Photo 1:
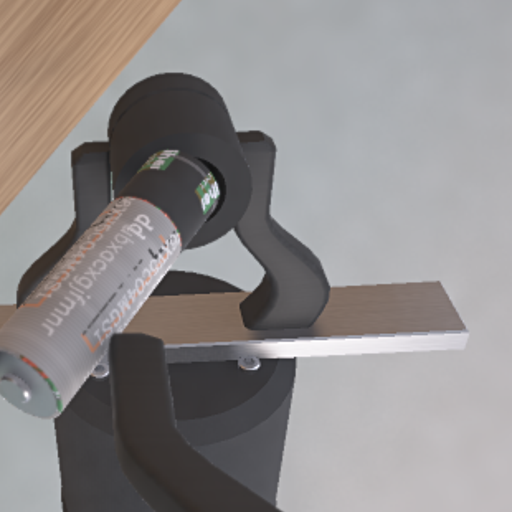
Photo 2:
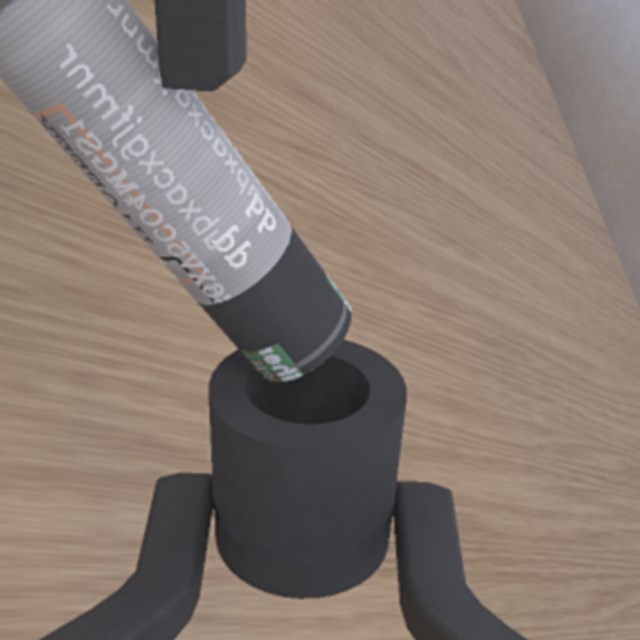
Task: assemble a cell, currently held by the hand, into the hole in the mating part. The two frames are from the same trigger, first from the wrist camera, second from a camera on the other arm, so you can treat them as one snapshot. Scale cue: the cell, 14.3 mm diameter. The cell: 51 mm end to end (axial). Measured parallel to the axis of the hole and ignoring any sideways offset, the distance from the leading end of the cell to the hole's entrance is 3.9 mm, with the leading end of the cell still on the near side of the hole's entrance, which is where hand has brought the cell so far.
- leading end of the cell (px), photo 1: (181, 183)
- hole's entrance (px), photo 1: (182, 194)
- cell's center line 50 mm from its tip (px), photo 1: (18, 384)
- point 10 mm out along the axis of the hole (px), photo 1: (189, 225)
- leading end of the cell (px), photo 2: (304, 339)
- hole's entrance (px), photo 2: (307, 386)
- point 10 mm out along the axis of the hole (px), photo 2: (310, 317)
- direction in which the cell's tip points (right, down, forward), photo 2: [0.53, 0.60, 0.59]
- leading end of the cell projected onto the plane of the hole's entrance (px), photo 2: (303, 365)
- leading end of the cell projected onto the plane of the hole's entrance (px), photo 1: (179, 172)
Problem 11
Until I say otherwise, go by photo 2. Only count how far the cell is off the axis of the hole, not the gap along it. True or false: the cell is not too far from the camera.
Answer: False
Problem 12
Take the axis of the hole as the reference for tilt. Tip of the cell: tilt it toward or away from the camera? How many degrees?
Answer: Toward, 8°
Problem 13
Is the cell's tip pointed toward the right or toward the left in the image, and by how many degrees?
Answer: Toward the right, 33°
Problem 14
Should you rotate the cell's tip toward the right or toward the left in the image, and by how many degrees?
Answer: Toward the left, 33°
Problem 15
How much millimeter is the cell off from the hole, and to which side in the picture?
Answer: 0.6 mm to the left
